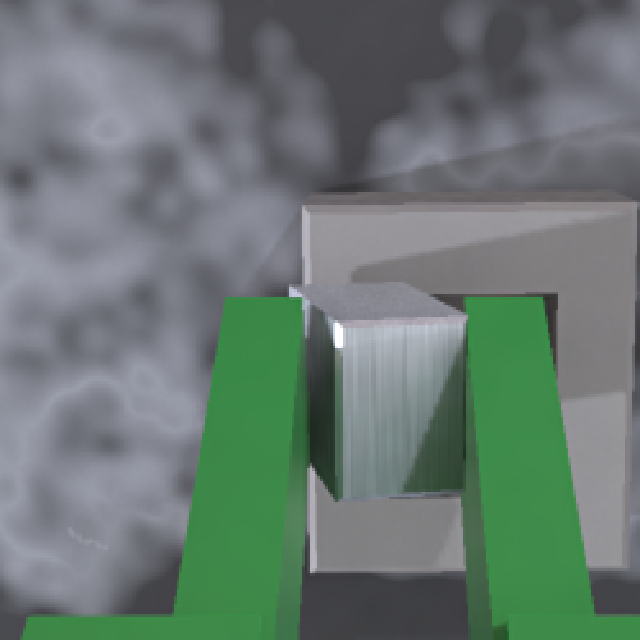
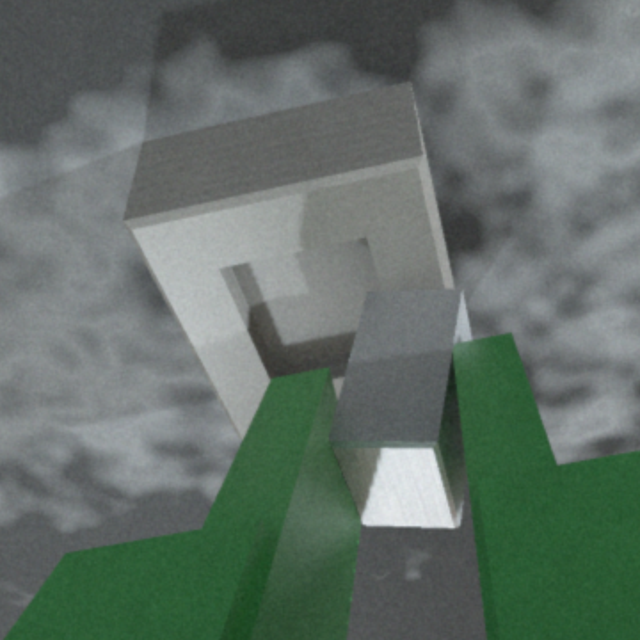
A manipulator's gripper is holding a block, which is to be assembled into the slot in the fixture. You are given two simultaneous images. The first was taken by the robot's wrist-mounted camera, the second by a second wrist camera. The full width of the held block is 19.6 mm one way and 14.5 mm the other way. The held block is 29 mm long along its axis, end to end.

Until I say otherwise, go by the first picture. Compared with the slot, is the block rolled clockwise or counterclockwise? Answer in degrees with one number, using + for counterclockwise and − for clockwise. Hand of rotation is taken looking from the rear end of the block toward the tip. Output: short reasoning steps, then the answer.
Across its tip, its midline runs from x=345, y=287 to x=346, y=428
Matched to the slot, that would run from x=344, y=287 to x=347, y=428
So it's rolled about 1° clockwise
=> -1
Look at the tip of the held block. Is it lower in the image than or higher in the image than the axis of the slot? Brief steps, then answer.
Tip at x=346, y=358, slot at x=470, y=397
Gap along the axis ≈ 1.8 mm
Pushed straight in, it lands at x=346, y=356
Its miss has a component of 41.6 px toward the top of the picture
Scale that way ≈ 7.55 px/mm
Offset = 41.6 / 7.55 = 5.5 mm
=> higher
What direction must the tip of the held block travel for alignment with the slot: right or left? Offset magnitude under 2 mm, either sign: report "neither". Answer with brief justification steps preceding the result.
Tip at x=346, y=358, slot at x=470, y=397
Gap along the axis ≈ 1.8 mm
Pushed straight in, it lands at x=346, y=356
Its miss has a component of 124.5 px left
Scale that way ≈ 7.72 px/mm
Offset = 124.5 / 7.72 = 16.1 mm
=> right
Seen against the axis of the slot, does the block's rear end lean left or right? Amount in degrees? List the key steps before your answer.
Tip at x=346, y=358
20 mm back along its center line: x=382, y=391
If it were straight, that would be at x=341, y=394
The difference has a component of 41.8 px right
At about 8.86 px/mm, that's 41.8 / 8.86 = 4.7 mm
Its rear end leans asin(4.7 / 20) = 14° that way, so its tip points left
=> right, 14 degrees
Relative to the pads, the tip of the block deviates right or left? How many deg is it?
left, 14 degrees
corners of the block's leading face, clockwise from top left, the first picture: x=293, y=289, x=396, y=286, x=396, y=425, x=295, y=431
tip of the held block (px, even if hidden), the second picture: x=425, y=333
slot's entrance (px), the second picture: x=317, y=319
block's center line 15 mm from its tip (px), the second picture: x=411, y=406
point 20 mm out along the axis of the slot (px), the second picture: x=318, y=416
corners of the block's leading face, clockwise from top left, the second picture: x=373, y=291, x=459, y=288, x=475, y=371, x=396, y=372
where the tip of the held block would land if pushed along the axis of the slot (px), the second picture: x=424, y=325
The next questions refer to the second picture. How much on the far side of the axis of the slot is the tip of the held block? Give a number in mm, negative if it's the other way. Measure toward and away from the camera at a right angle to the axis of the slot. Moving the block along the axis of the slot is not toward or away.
2.9
